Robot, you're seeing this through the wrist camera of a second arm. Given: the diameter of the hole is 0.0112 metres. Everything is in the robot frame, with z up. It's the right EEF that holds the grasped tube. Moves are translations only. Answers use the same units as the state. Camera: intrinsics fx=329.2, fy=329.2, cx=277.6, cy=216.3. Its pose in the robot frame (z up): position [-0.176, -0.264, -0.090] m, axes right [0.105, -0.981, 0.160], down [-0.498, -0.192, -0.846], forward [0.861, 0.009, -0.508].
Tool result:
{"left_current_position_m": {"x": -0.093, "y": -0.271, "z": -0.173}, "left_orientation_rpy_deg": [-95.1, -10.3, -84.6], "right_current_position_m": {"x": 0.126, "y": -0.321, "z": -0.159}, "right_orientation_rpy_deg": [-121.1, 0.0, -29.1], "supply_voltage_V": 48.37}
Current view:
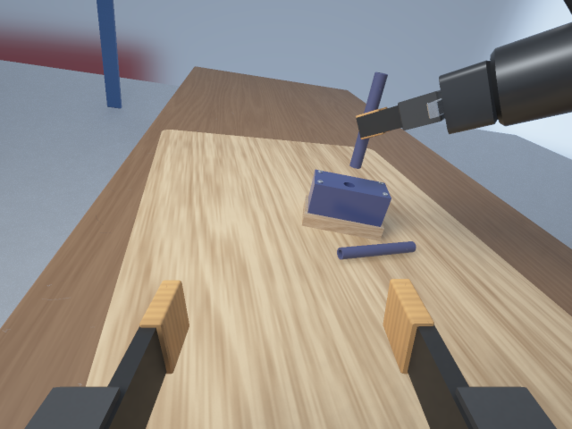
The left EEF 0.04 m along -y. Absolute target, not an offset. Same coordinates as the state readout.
{"x": -0.093, "y": -0.311, "z": -0.173}
